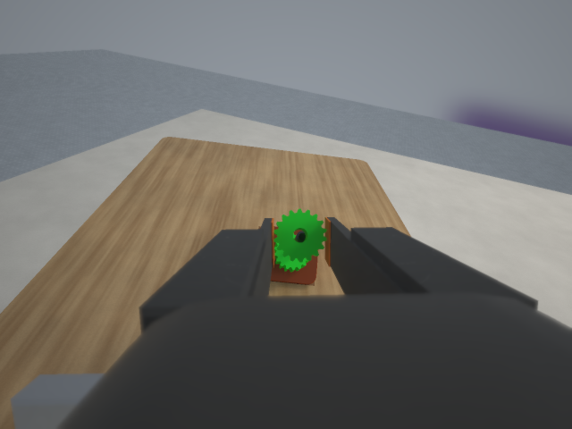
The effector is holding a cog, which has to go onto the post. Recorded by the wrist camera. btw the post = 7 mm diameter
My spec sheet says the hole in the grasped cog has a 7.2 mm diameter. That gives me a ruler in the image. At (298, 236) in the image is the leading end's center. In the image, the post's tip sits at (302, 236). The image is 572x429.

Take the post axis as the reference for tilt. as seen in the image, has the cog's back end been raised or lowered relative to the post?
it's been lowered.

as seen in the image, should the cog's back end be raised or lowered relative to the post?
it should be raised.
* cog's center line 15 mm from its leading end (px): (300, 235)

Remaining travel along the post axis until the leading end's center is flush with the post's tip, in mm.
Hard to tell from nearly end-on: roughly 0 to 16 mm. A look from the side would help.
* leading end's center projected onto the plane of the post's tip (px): (298, 237)
